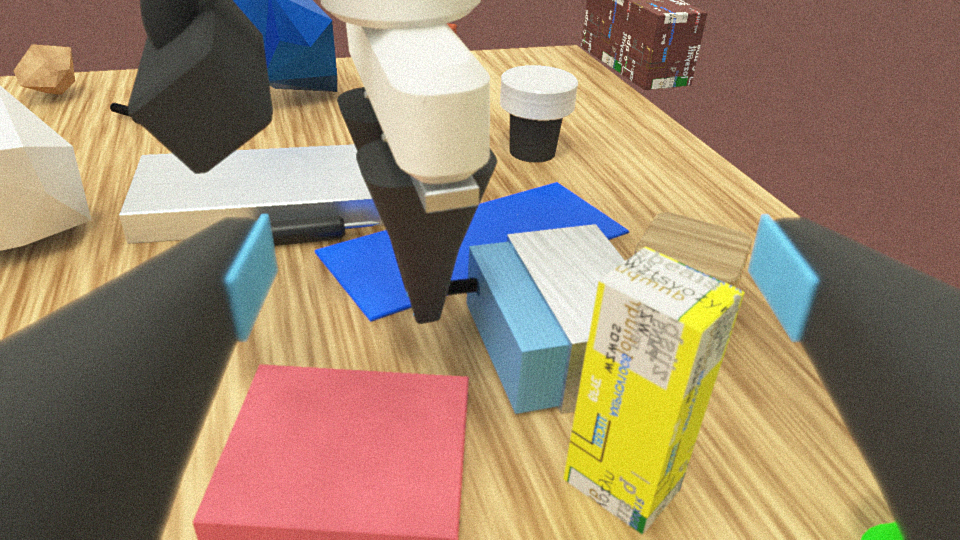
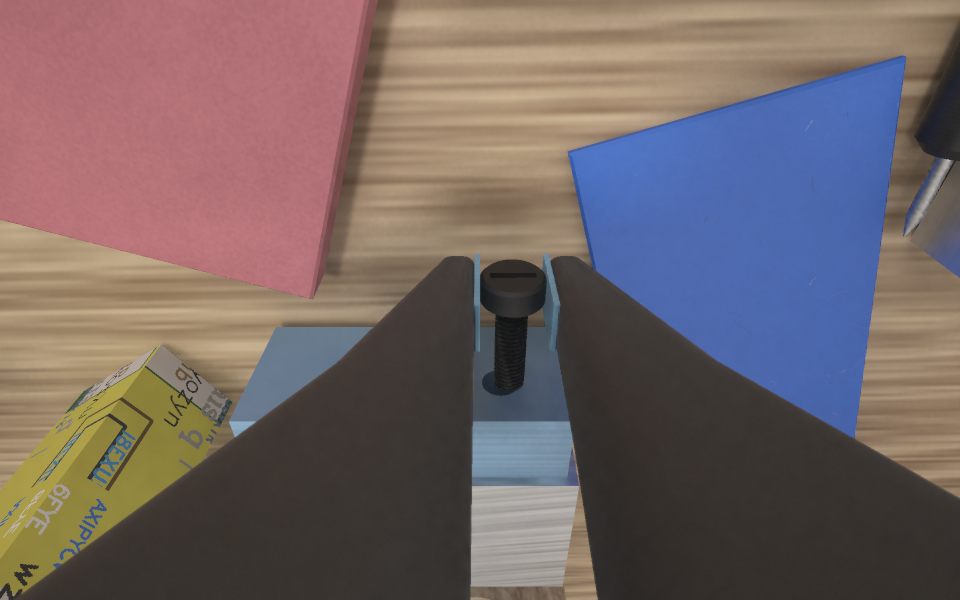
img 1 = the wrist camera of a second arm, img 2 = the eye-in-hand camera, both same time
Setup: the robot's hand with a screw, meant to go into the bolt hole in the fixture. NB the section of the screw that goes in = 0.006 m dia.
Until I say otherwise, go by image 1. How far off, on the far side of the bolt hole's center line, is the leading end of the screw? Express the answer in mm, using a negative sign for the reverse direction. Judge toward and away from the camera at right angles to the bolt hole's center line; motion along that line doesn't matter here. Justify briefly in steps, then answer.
Image 1: tip at (475, 284), bolt hole at (477, 287)
Image 2: tip at (508, 381), bolt hole at (500, 382)
Let g be the gap along the axis, d the offset away from image 1's camera, and s the offset downward in image 1
s ≈ -1.0 mm
In image 1 it looks 0.5 mm out along the axis: 0.97 g + 0.25 d = 0.5
In image 2 it looks 1.7 mm across the axis (right is positive): 0.76 d - 0.65 s = 1.7
Solving: g = 0.2 mm, d = 1.4 mm
Answer: 1.4
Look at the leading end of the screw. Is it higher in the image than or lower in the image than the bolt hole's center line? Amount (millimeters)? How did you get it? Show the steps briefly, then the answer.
Tip at (475, 284), bolt hole at (477, 287)
Gap along the axis ≈ 0.2 mm
Pushed straight in, it lands at (476, 284)
Its miss has a component of 2.6 px up in the image
Scale that way ≈ 2.63 px/mm
Offset = 2.6 / 2.63 = 1.0 mm
Answer: 1.0 mm higher
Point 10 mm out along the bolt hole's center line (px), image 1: (451, 290)
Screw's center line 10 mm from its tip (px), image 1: (450, 287)
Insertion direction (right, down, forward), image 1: [0.96, -0.12, 0.25]
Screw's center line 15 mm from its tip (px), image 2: (511, 321)
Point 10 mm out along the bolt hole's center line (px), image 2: (501, 343)
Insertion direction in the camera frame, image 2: [0.00, 0.82, 0.57]
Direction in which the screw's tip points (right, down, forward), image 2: [0.00, 0.81, 0.59]
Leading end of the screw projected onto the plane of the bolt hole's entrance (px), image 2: (508, 382)
